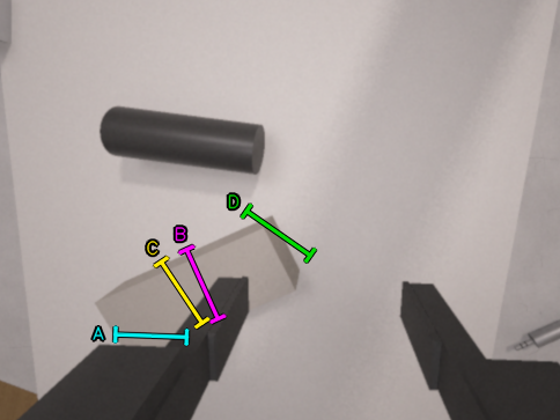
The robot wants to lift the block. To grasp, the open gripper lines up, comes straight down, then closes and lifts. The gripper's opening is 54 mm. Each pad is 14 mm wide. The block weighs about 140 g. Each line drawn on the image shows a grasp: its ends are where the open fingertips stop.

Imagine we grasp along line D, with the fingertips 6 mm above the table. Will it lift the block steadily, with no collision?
No.
